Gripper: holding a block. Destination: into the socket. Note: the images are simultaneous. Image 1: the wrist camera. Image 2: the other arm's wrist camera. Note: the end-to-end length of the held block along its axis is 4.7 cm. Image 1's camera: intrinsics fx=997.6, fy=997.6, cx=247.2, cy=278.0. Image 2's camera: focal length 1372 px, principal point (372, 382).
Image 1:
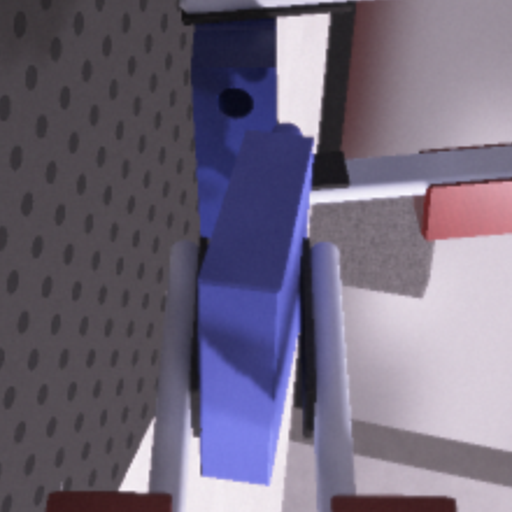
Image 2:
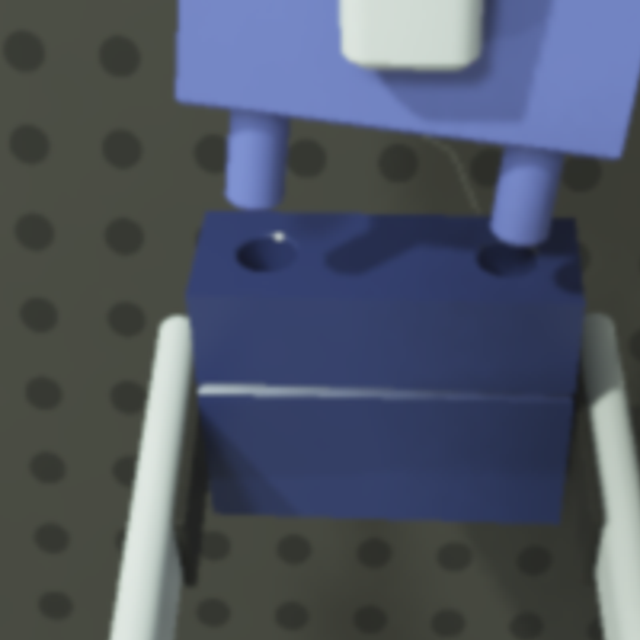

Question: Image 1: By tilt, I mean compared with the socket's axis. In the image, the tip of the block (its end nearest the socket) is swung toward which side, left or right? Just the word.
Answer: right

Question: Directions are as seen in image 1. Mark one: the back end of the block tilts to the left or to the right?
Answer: left

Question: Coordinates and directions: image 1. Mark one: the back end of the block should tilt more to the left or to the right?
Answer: right

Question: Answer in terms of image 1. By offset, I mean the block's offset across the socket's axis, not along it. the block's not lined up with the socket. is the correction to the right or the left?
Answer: to the left

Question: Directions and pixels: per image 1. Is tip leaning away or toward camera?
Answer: away

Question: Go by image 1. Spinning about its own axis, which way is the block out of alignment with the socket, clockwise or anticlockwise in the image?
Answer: It's out clockwise.
